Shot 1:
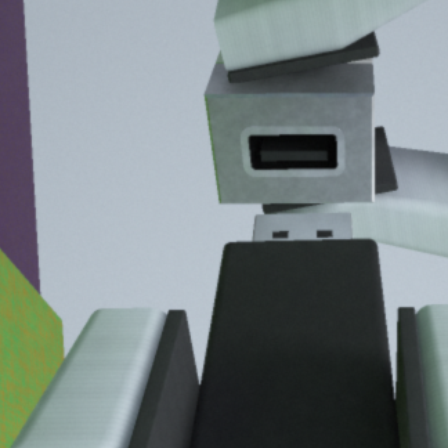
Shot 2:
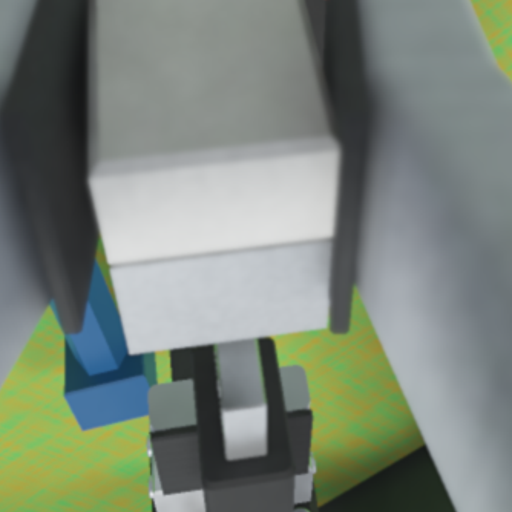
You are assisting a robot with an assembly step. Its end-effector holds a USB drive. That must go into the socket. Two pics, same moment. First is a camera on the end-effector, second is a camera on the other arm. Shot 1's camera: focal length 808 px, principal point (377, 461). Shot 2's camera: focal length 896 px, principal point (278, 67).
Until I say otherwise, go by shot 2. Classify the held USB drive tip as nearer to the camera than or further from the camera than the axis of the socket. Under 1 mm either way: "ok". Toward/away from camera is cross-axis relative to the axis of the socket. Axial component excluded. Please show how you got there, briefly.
Shot 2: tip at (237, 354), socket at (215, 223)
Shot 1: tip at (304, 229), socket at (293, 152)
Let g be the gap along the axis, d the offset away from shot 2's camera, and s the offset to the right in shot 2
s ≈ 1.4 mm
In shot 2 it looks 13.7 mm out along the axis: 0.57 g - 0.82 d + 0.01 s = 13.7
In shot 1 it looks 2.5 mm across the axis (right is positive): -0.97 d + 0.24 s = 2.5
Solving: g = 20.8 mm, d = -2.2 mm
Answer: Nearer

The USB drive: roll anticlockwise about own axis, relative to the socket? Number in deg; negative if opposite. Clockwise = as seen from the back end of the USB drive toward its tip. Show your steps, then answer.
Across its tip, its midline runs from (216, 356) to (258, 351)
Matched to the socket, that would run from (216, 356) to (258, 351)
So it's rolled about 0°
Answer: 0

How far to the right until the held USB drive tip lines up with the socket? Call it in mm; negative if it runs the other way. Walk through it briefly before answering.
Tip at (237, 354), socket at (215, 223)
Gap along the axis ≈ 20.8 mm
Pushed straight in, it lands at (232, 243)
Its miss has a component of 15.6 px to the right
Scale that way ≈ 11.21 px/mm
Offset = 15.6 / 11.21 = 1.4 mm
Answer: -1.4

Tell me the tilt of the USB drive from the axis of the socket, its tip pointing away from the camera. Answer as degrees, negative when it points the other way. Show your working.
Tip at (237, 354)
30 mm back along its center line: (243, 470)
If it were straight, that would be at (243, 463)
The difference has a component of 6.8 px nearer to the camera
At about 7.95 px/mm, that's 6.8 / 7.95 = 0.9 mm
Its back end leans asin(0.9 / 30) = 2° that way, so its tip points further from the camera
Answer: 2
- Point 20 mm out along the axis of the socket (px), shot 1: (285, 216)
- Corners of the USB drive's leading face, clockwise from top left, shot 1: (254, 213), (351, 211), (352, 244), (258, 246)
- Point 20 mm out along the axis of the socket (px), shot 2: (223, 331)
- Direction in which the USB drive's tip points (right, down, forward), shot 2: [0.01, -0.72, -0.69]
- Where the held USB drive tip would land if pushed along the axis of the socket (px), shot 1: (309, 160)

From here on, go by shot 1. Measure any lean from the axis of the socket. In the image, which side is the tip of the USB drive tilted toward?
Left

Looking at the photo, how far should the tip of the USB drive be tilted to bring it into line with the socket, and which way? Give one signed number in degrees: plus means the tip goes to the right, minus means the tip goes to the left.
2°

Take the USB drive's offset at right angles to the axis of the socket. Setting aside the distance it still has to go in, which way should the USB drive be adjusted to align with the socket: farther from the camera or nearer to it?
Nearer

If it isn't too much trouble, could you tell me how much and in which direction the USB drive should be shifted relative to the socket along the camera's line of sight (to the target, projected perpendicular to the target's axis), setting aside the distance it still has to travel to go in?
0.9 mm toward the camera
